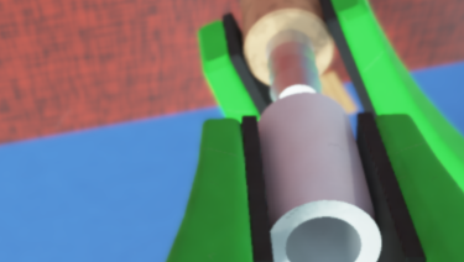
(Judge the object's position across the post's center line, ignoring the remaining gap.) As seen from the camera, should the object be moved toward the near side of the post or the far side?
far
